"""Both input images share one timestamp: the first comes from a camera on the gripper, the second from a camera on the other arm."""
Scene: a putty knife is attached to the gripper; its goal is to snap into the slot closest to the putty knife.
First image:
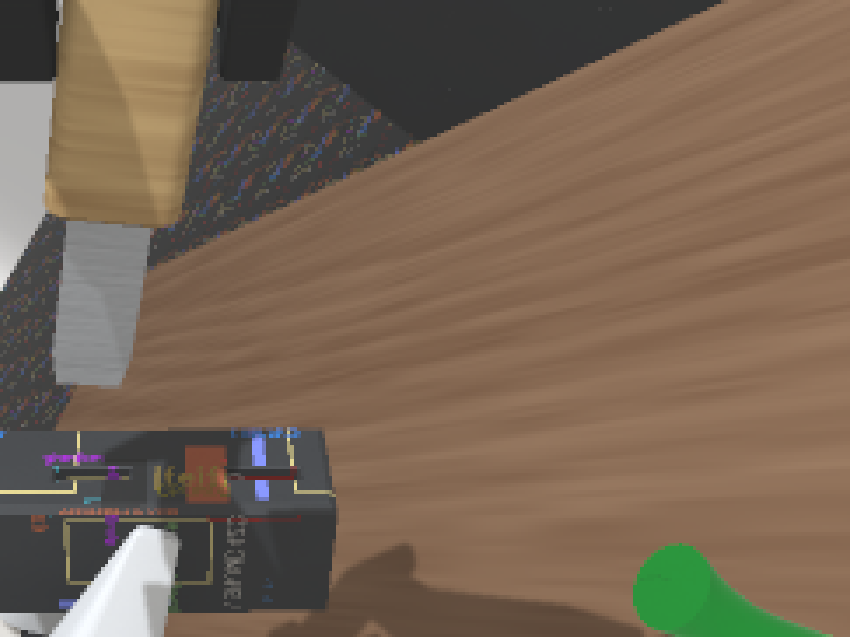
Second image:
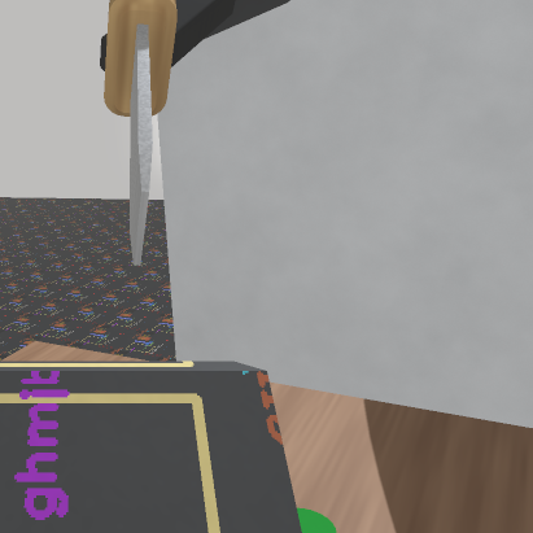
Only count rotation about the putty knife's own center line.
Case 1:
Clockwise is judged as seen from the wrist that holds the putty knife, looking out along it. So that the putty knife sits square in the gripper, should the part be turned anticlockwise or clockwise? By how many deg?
0°
